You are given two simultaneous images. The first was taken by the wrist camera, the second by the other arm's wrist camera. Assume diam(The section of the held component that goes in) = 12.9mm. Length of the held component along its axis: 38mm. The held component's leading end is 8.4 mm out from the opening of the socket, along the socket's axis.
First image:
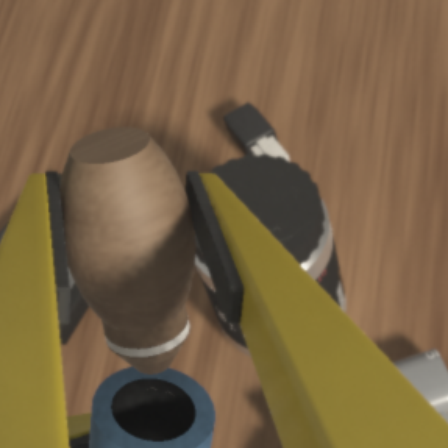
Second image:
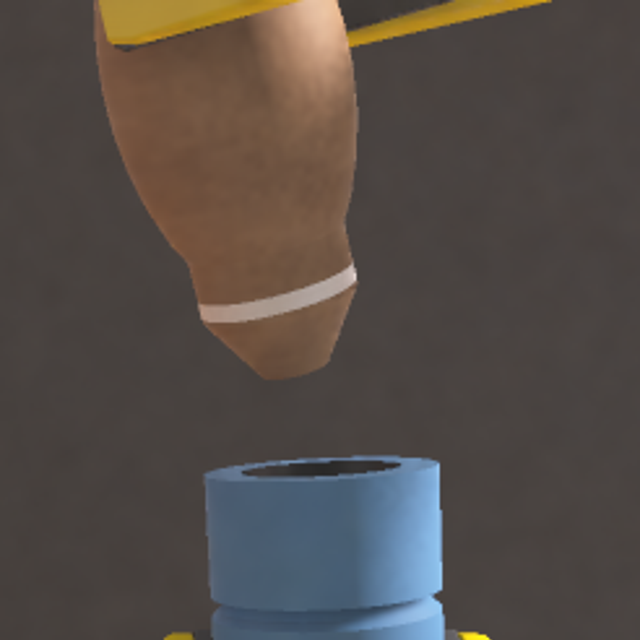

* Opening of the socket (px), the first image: (153, 409)
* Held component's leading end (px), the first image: (153, 363)
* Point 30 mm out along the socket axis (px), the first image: (170, 262)
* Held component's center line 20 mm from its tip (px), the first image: (131, 253)
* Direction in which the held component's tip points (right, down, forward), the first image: [0.20, 0.87, 0.45]
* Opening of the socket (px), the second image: (320, 468)
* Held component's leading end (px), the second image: (295, 368)
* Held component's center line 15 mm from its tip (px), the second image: (252, 188)
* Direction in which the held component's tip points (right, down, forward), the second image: [0.26, 0.89, 0.37]
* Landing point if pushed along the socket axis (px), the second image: (299, 470)
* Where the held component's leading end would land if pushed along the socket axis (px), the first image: (149, 400)
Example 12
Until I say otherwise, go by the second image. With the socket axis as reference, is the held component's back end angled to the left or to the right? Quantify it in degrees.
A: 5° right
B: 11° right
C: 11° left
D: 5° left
C
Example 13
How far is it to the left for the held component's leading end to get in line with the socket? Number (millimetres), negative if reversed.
-1.8
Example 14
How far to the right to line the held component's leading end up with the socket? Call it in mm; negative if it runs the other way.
1.8
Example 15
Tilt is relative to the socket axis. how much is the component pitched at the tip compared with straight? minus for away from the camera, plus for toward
-12°
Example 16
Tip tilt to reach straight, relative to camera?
12° toward the camera.
